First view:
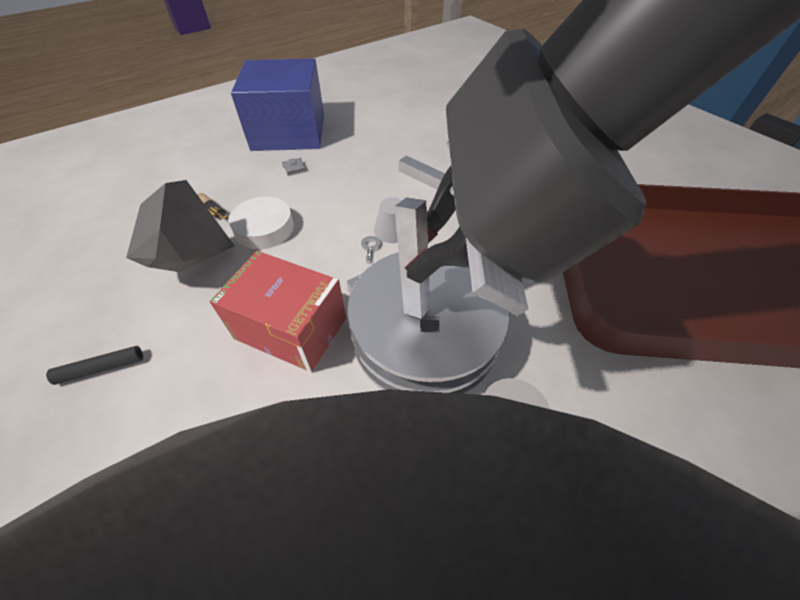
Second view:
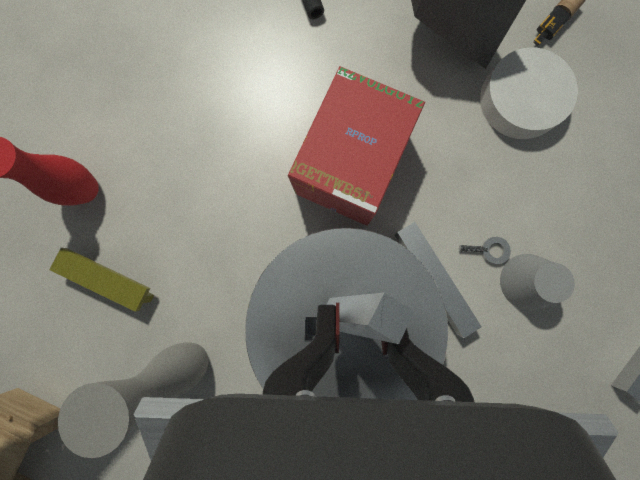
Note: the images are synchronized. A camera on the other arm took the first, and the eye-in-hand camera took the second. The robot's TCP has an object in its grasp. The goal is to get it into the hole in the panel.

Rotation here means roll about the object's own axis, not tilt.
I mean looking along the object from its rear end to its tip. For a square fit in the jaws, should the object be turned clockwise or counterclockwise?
Counterclockwise

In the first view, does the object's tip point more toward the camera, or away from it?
Away

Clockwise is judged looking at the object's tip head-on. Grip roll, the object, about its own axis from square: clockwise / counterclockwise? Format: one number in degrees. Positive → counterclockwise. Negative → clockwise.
28.4
